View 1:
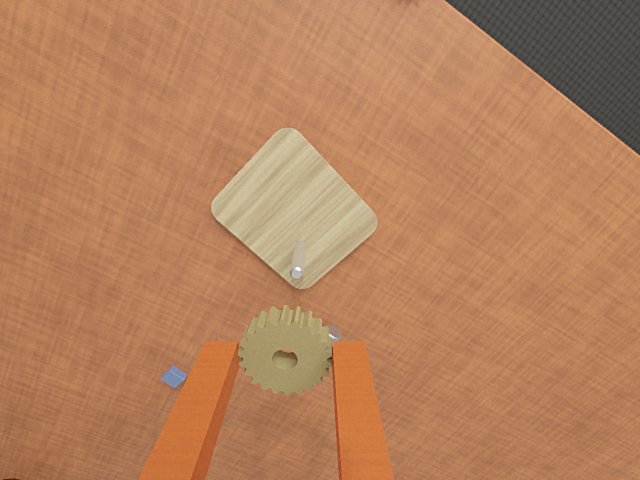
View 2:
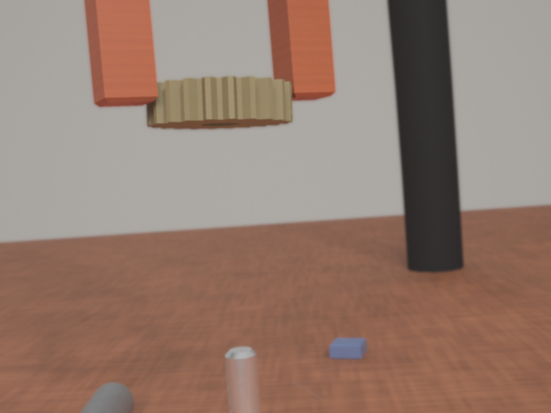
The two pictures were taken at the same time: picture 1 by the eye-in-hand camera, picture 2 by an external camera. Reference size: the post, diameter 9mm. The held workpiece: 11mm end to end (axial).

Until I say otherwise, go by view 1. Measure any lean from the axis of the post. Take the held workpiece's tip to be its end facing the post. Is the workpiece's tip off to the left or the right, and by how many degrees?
The right, 2°

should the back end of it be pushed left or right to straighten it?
right

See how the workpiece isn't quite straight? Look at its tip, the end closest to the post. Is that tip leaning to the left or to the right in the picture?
Right

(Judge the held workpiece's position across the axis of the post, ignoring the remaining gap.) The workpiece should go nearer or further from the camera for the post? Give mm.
Nearer, 1.6 mm.
